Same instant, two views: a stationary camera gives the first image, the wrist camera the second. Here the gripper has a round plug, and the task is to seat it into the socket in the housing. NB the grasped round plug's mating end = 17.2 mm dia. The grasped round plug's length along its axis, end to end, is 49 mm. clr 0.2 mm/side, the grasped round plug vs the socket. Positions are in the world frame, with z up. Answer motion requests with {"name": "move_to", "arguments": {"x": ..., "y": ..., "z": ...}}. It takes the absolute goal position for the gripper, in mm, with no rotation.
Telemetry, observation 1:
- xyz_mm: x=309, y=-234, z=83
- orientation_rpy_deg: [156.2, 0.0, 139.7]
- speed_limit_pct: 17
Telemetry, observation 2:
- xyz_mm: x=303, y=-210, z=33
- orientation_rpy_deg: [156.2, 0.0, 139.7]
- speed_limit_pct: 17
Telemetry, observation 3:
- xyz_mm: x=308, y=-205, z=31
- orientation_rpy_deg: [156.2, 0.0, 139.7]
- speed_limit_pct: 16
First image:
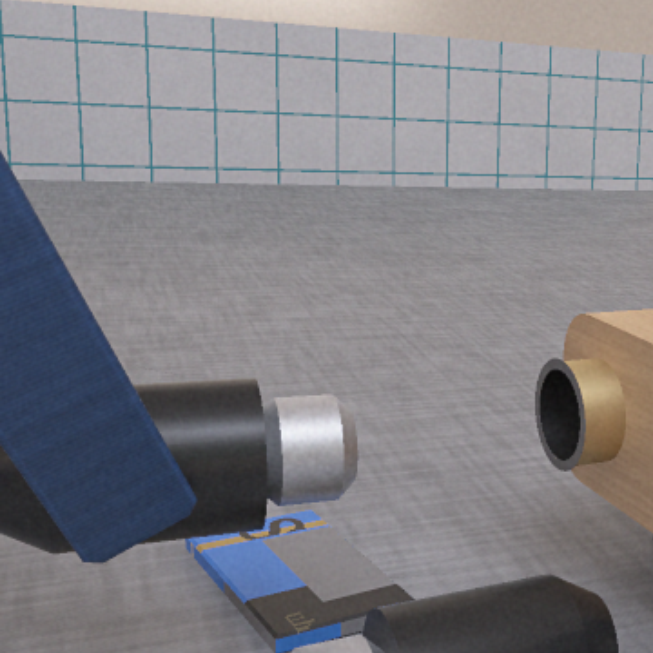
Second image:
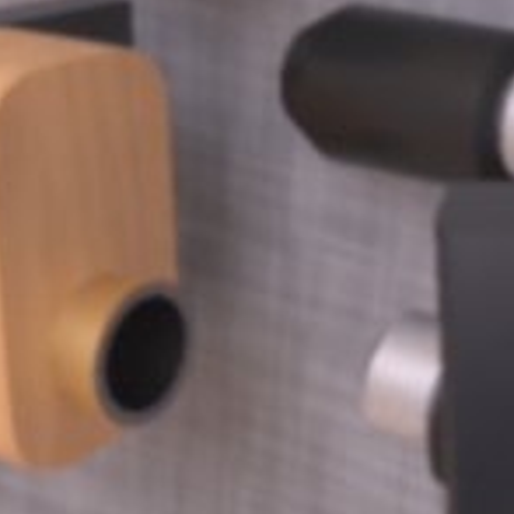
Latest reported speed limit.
16%
